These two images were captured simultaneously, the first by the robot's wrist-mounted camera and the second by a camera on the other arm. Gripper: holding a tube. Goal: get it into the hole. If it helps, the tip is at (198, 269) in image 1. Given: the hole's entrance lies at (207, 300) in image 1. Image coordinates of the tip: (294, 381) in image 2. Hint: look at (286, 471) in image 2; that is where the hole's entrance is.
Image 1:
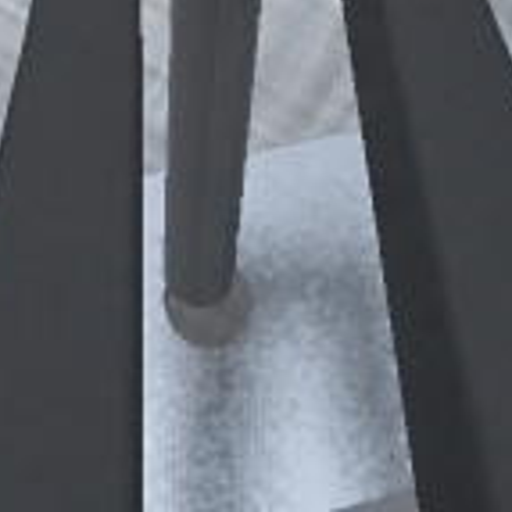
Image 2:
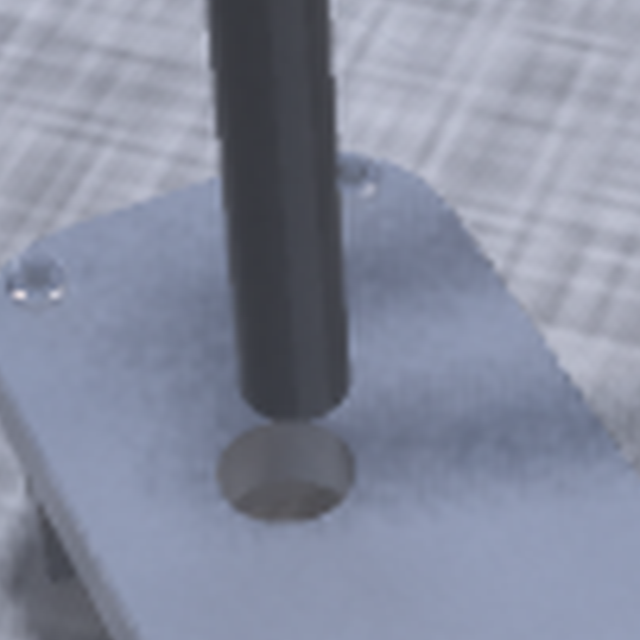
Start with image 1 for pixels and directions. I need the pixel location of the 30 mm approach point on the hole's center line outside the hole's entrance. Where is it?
(219, 164)
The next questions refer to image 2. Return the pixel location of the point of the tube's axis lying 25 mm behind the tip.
(273, 80)
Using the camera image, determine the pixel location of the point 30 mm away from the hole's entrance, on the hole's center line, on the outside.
(263, 124)
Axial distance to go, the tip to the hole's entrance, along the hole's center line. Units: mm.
9.4 mm
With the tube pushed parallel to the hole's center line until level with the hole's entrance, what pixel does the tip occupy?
(301, 483)
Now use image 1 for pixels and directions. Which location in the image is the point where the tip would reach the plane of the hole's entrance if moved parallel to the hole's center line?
(196, 307)
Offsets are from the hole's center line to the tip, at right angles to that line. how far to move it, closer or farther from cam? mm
farther, 0.9 mm
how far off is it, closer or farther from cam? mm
closer, 0.9 mm
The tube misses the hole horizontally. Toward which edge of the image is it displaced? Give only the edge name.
left
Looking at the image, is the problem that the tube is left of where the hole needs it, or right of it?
It's left of it.
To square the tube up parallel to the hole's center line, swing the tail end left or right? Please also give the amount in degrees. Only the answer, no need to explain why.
Right, 0.2°
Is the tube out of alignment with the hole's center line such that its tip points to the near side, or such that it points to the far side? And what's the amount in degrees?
Near side, 0.4°
